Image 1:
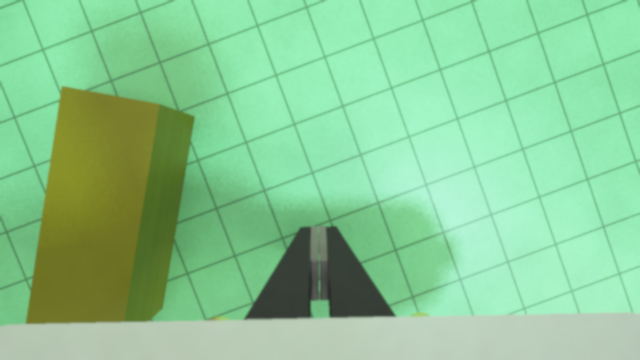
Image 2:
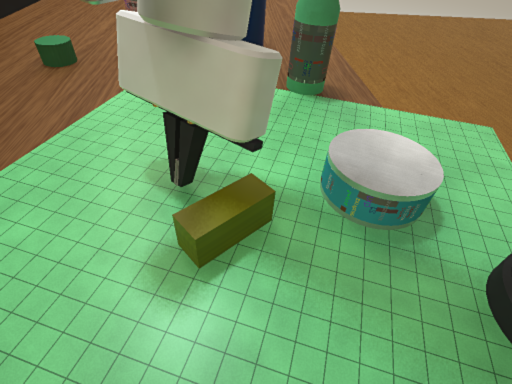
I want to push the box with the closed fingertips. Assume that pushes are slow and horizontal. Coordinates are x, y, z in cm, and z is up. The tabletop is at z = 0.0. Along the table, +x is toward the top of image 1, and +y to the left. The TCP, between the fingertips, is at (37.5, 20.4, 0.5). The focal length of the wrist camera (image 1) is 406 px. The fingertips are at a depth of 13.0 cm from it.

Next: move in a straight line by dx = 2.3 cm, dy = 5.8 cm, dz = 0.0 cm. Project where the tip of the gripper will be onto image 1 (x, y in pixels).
(134, 172)

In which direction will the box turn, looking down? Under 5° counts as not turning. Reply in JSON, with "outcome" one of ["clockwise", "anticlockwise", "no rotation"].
{"outcome": "anticlockwise"}

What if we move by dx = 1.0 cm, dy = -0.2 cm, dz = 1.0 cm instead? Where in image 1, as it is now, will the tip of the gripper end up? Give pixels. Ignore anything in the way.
(324, 218)
